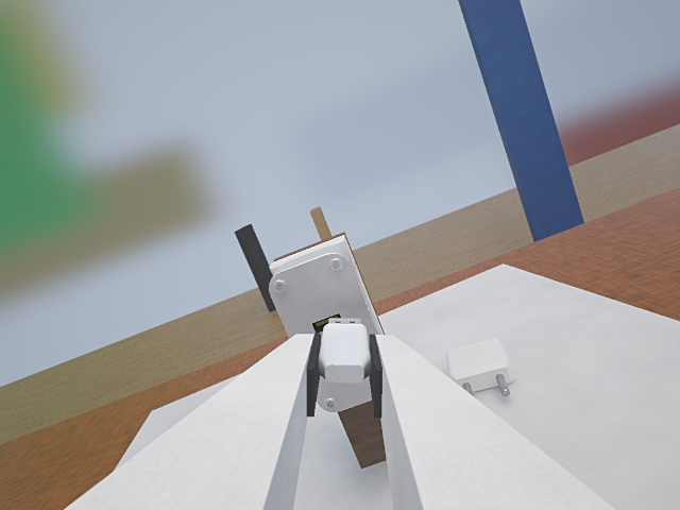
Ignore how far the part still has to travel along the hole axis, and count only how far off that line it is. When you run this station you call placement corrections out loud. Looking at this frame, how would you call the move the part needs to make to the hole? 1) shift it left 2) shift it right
1
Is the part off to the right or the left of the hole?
It's off to the right.
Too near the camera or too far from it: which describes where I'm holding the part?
Too near the camera.
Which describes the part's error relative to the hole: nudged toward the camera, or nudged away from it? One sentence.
It's nudged toward the camera.
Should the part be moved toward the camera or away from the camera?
away from the camera
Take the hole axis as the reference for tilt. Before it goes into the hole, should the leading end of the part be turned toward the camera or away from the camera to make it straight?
toward
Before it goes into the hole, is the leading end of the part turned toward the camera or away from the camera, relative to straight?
away
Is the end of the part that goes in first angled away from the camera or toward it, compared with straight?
away
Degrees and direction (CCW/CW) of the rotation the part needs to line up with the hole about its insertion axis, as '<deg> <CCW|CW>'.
22 CCW
